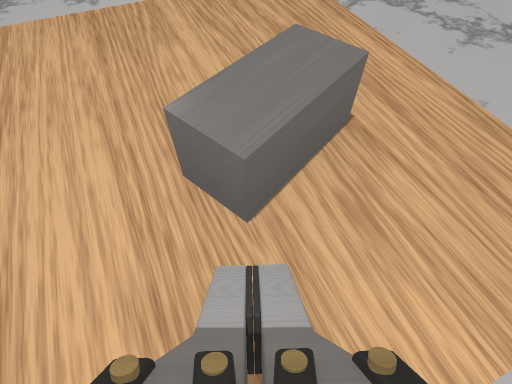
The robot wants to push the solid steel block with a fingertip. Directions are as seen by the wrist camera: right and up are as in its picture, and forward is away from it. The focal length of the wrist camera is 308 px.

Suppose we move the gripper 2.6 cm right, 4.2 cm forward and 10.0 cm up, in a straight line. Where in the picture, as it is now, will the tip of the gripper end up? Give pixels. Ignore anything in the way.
(313, 28)

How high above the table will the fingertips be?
4.8 cm

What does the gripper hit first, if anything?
The solid steel block
